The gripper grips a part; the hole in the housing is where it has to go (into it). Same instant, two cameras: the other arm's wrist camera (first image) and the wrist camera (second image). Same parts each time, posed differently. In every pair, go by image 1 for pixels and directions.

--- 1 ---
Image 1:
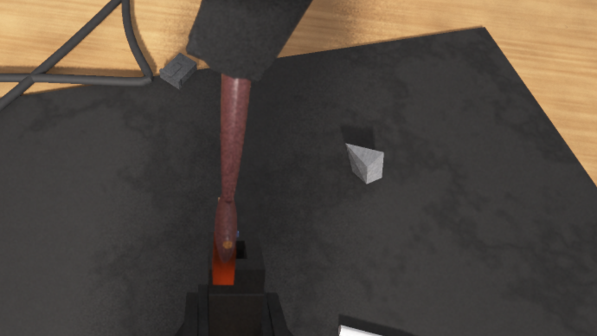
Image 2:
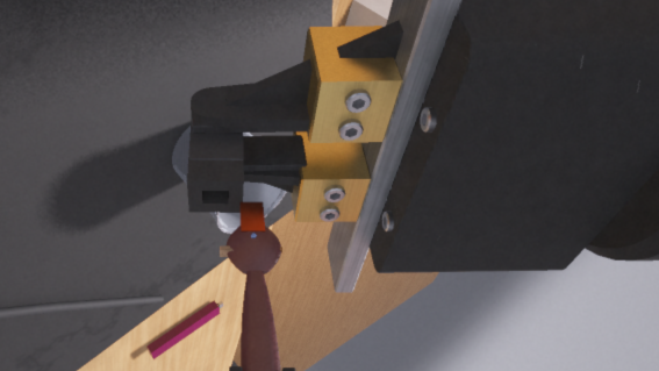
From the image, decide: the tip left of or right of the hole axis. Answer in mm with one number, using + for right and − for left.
-2
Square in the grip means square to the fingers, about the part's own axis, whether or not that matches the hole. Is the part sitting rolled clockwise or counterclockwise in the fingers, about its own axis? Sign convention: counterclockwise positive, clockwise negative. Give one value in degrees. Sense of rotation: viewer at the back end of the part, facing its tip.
0.0
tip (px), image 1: (222, 275)
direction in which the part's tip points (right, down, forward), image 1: [-0.03, 0.90, 0.44]

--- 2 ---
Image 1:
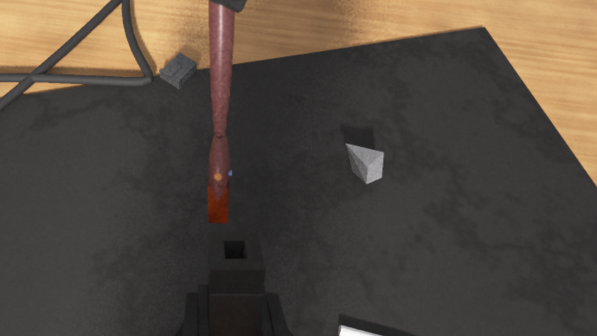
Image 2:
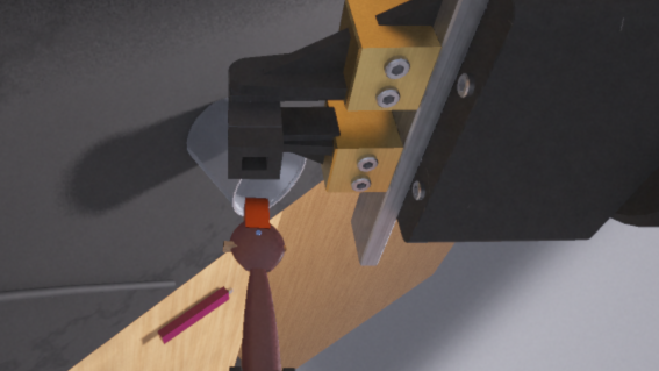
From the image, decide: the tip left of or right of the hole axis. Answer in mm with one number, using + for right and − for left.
-4
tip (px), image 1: (218, 216)
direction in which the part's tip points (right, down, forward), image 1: [0.00, 0.91, 0.43]

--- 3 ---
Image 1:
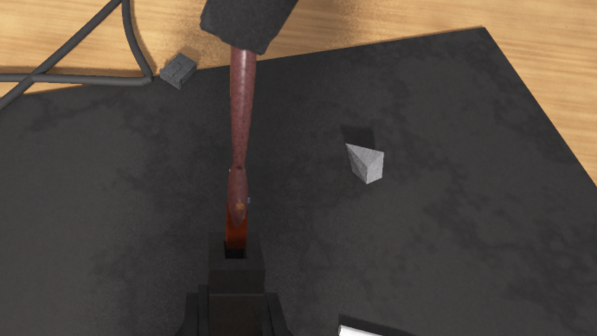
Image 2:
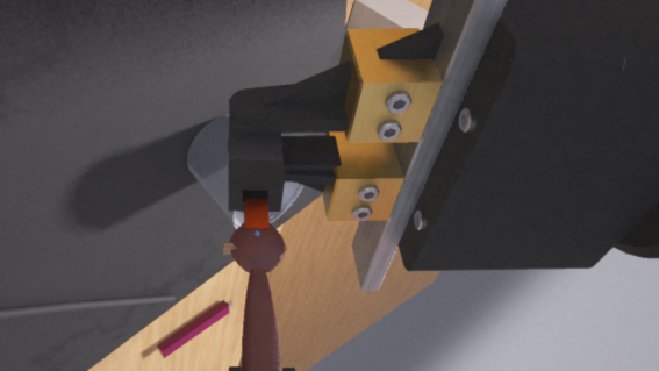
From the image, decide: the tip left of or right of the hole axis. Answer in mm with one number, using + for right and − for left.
0
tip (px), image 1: (235, 240)
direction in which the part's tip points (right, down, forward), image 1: [0.00, 0.91, 0.43]

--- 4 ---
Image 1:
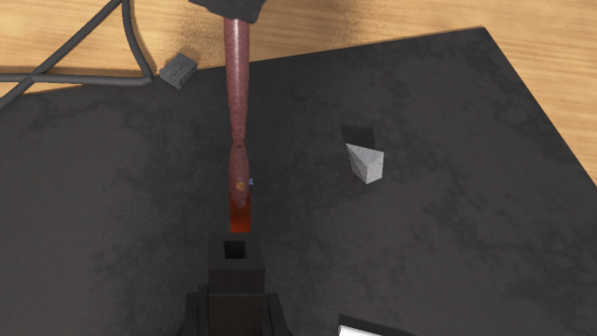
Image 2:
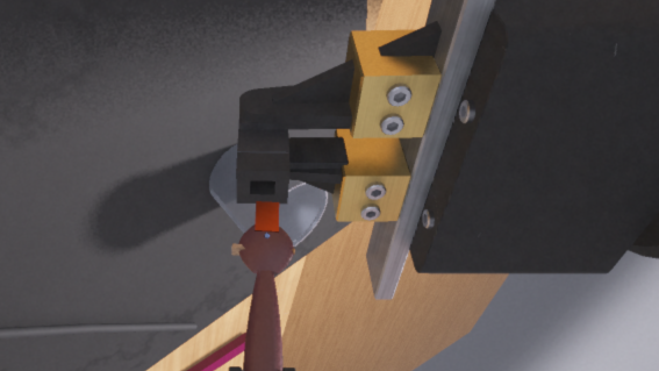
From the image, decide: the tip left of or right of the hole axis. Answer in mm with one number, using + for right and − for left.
1
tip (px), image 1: (240, 225)
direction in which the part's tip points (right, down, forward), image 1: [0.05, 0.91, 0.41]
